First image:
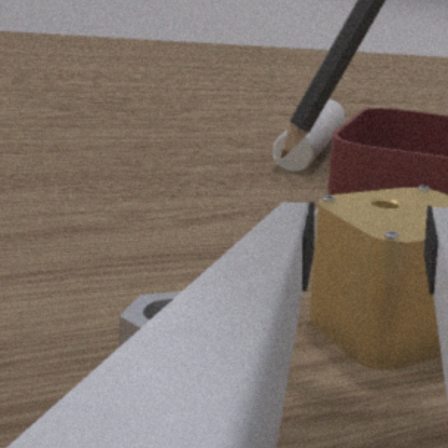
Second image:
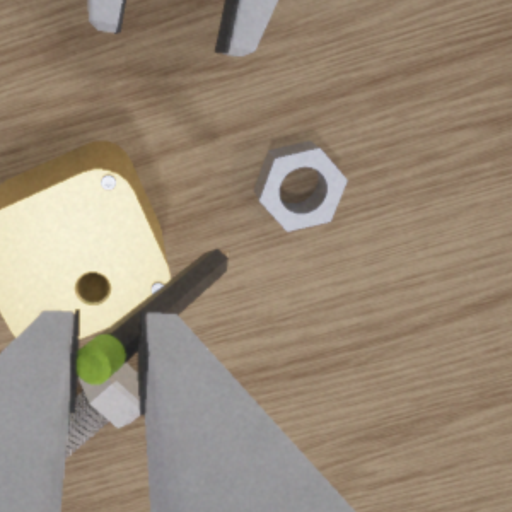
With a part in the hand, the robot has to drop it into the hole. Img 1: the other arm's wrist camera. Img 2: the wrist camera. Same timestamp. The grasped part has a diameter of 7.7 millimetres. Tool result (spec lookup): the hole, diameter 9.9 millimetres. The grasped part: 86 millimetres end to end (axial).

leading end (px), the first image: x=281, y=157
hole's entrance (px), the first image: x=385, y=203
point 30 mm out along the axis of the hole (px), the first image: x=394, y=118
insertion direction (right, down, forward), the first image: [-0.11, 0.95, 0.30]
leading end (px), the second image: x=228, y=251
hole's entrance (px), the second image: x=92, y=288
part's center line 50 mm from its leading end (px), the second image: x=161, y=307
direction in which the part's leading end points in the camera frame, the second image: [0.41, -0.31, 0.86]
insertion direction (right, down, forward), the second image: [-0.01, -0.39, 0.92]
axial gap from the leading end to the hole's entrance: 19.2 mm
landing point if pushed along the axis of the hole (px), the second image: x=219, y=230
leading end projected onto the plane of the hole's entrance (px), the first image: x=278, y=217

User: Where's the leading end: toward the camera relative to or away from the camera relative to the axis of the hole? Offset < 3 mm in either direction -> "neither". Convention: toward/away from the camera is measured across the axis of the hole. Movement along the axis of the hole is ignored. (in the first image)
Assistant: toward

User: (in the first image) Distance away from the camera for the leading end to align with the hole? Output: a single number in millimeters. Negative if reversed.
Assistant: 24.4
